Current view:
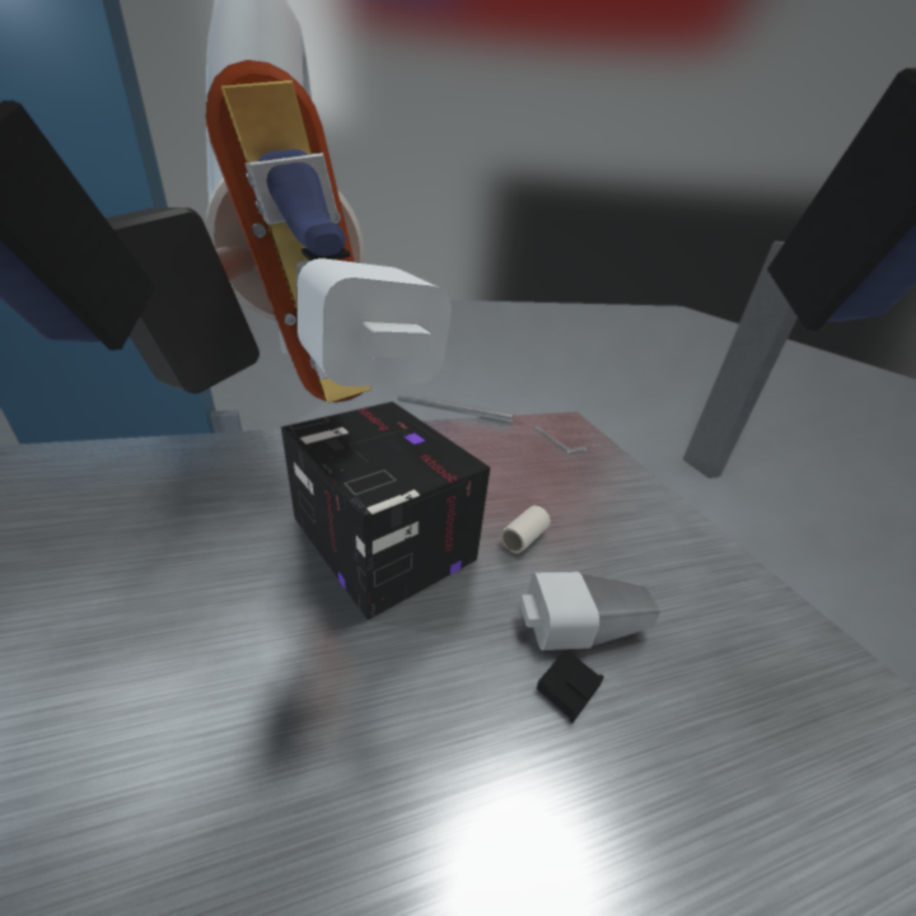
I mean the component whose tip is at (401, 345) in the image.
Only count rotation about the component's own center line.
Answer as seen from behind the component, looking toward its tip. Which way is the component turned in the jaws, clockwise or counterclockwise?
Counterclockwise
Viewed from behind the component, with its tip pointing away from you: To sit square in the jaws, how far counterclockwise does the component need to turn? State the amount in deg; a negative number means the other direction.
-18
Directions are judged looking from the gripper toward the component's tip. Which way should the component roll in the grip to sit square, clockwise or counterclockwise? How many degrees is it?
Clockwise, 18°
